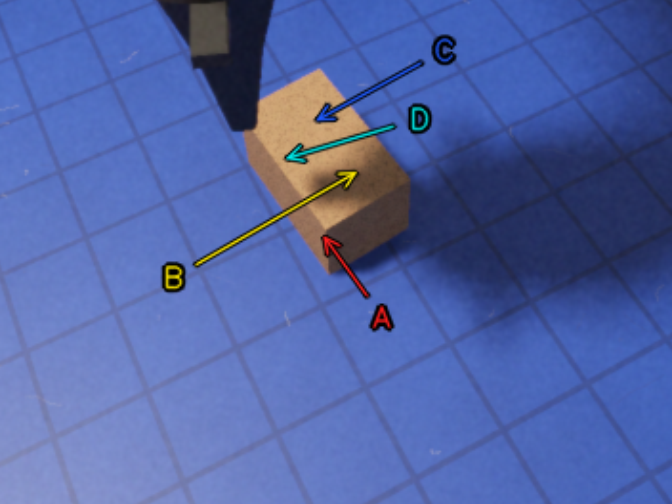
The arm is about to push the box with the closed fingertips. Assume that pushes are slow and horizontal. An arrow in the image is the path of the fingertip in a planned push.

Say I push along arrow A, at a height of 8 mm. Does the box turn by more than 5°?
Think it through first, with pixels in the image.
The push goes from (367, 295) to (324, 237).
In the image, it goes mostly up.
The center of mass is at (324, 170). Projected to the push's height, it's at (325, 184).
The push's line passes left of the center of mass.
Pushing up, left of the center of mass, turns it clockwise.
Answer: Yes.
